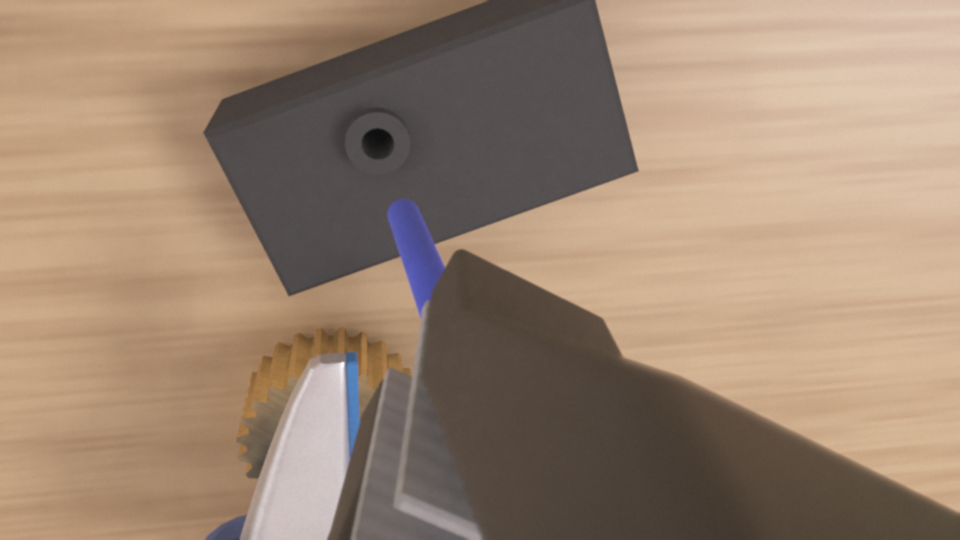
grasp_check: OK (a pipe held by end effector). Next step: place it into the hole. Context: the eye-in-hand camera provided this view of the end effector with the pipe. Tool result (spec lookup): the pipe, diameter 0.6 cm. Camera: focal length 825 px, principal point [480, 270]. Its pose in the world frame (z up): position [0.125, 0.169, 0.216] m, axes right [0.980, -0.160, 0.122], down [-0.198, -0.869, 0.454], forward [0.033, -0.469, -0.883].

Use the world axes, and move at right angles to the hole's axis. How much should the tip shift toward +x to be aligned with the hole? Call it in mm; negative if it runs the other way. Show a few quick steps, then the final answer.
Move to the right ≈ -4.3 mm, along [0.99, -0.14, 0.00]
Move further from the camera ≈ -1.8 mm, along [-0.14, -0.99, 0.00]
x: -4.3 × 0.99 + -1.8 × -0.14 = -4.0 mm
So: -4.0
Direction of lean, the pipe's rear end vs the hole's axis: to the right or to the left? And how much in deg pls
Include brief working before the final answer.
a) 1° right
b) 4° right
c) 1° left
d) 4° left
Tip at [403, 214]
30 mm back along its center line: [424, 267]
If it were straight, that would be at [411, 288]
The difference has a component of 14.4 px to the right
At about 6.36 px/mm, that's 14.4 / 6.36 = 2.3 mm
Its rear end leans asin(2.3 / 30) = 4° that way, so its tip points to the left
So: b
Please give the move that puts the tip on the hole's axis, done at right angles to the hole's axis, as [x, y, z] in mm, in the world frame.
[-3.9, 2.4, 0.0]
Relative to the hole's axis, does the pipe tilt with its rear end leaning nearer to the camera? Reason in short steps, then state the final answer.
Tip at [403, 214]
30 mm back along its center line: [424, 267]
If it were straight, that would be at [411, 288]
The difference has a component of 19.8 px nearer to the camera
At about 5.61 px/mm, that's 19.8 / 5.61 = 3.5 mm
Its rear end leans asin(3.5 / 30) = 7° that way, so its tip points further from the camera
So: Yes
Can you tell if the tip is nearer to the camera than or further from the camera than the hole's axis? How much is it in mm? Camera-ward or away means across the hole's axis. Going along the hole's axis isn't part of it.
Further, 1.8 mm
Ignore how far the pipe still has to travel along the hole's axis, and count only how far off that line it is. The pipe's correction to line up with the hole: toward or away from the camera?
Toward
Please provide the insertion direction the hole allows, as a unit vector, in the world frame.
[0.00, 0.00, -1.00]
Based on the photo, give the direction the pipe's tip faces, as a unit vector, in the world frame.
[-0.09, -0.11, -0.99]
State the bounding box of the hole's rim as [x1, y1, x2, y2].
[361, 128, 394, 159]
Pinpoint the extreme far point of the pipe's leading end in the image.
[404, 229]
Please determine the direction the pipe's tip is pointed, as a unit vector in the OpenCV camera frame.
[-0.19, -0.34, 0.92]
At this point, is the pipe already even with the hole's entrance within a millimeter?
No
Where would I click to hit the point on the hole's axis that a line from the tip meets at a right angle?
[380, 206]
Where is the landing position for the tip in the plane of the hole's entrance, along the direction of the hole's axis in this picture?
[397, 150]
